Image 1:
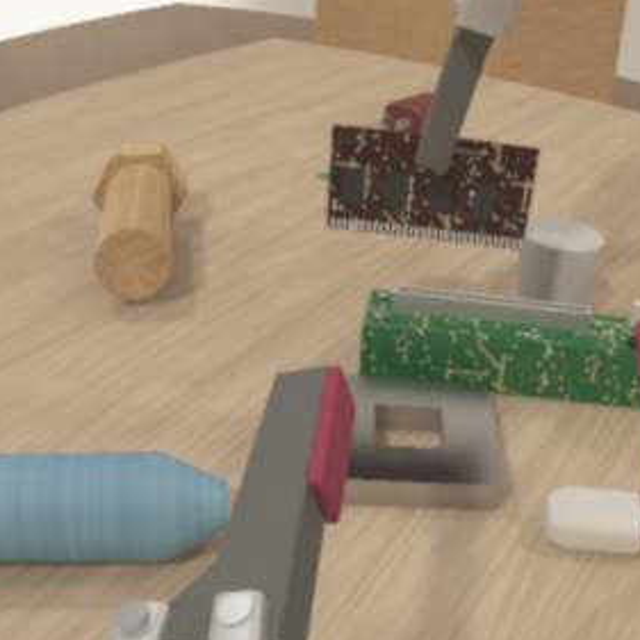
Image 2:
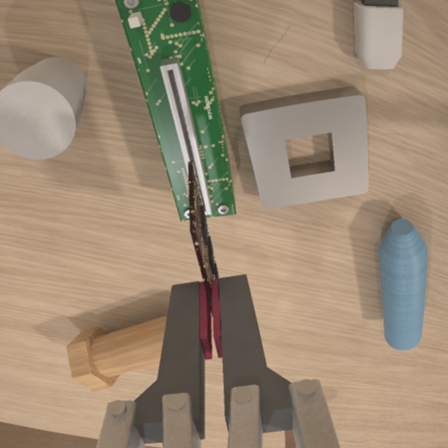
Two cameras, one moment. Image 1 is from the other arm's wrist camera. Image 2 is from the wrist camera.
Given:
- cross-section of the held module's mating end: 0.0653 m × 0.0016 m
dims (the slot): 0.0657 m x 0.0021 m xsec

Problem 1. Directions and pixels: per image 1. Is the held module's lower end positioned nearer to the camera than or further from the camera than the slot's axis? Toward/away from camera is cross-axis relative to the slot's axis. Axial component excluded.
Nearer
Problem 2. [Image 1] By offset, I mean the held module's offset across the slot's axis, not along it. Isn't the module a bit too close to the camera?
Yes
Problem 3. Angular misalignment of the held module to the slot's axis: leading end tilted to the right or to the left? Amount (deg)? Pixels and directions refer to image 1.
Left, 1.0 deg
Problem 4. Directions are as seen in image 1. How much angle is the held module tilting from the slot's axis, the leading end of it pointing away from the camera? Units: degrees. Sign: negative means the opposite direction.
2.1
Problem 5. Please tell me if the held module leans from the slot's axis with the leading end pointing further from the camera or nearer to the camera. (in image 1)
Further
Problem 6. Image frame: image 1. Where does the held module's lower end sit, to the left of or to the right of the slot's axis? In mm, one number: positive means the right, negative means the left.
-25.4
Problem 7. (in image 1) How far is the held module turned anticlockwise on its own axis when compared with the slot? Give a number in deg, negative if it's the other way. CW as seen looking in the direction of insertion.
0.4
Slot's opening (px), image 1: [493, 299]
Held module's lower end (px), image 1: [424, 237]
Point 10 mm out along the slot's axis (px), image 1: [496, 273]
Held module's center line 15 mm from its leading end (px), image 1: [429, 196]
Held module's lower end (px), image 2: [207, 231]
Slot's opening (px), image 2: [189, 147]
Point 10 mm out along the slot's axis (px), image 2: [188, 161]
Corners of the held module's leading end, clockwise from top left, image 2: [188, 164], [193, 163], [220, 284], [217, 285]
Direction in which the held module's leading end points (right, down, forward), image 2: [0.01, -0.79, 0.62]
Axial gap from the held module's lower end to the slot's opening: 21.3 mm
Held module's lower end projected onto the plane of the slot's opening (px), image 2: [206, 197]
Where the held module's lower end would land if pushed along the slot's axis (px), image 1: [418, 294]
